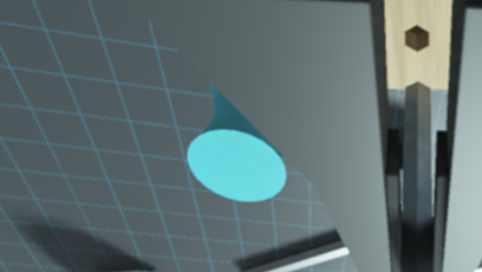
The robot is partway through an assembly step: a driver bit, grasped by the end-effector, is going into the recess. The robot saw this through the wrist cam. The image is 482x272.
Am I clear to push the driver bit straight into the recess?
Yes. It's lined up and straight, so slide it straight in.
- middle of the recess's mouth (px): (417, 38)
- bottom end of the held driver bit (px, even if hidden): (417, 92)
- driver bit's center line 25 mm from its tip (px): (417, 153)
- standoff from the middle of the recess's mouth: 26.7 mm
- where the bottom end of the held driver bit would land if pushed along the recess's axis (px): (417, 38)
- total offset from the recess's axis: 0.0 mm
